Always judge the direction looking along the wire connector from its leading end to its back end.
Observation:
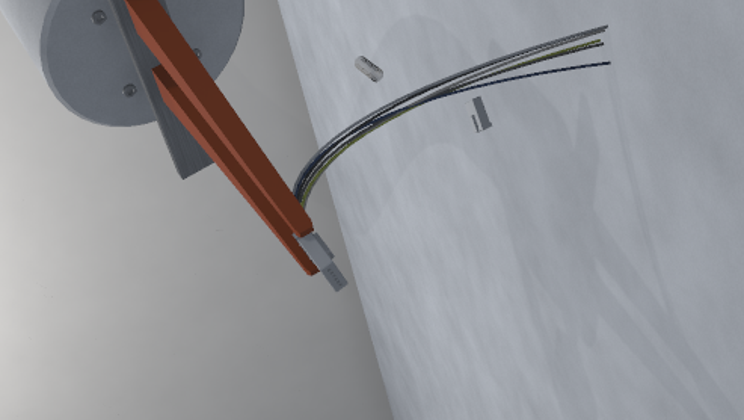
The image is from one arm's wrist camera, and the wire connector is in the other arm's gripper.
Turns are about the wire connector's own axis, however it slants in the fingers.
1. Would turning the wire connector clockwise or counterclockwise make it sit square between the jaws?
Clockwise

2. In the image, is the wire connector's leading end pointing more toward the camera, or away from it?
Toward
